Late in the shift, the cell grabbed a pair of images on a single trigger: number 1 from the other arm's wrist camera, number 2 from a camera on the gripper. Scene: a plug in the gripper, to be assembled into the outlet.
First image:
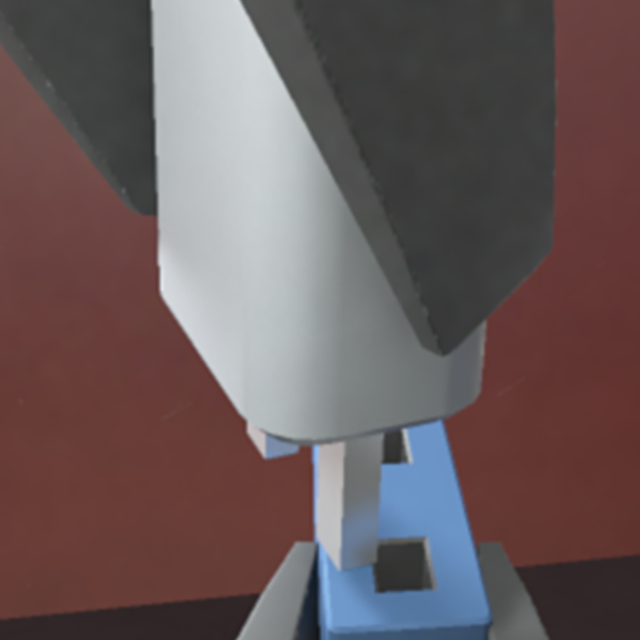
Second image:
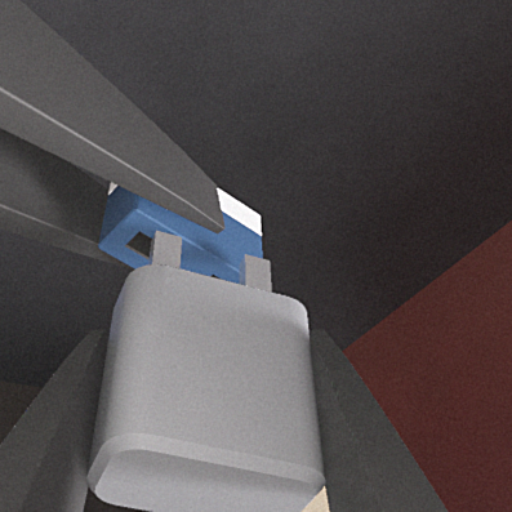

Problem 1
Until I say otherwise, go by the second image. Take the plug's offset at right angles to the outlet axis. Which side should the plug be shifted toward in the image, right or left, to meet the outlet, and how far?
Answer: Left, 6.5 mm
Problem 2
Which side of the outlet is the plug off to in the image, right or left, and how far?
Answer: Right, 6.5 mm
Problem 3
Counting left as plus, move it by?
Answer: 6.5 mm
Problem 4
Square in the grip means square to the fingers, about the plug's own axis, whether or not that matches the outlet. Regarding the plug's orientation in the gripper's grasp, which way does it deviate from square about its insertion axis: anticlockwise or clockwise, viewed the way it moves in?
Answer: Clockwise
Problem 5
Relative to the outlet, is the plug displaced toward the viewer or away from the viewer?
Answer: Toward the viewer
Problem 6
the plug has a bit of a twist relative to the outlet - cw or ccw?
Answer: ccw
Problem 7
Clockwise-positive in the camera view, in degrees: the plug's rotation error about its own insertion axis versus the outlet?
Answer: -19°
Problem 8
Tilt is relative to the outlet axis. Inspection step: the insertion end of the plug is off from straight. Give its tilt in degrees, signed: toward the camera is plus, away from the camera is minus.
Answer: 2°
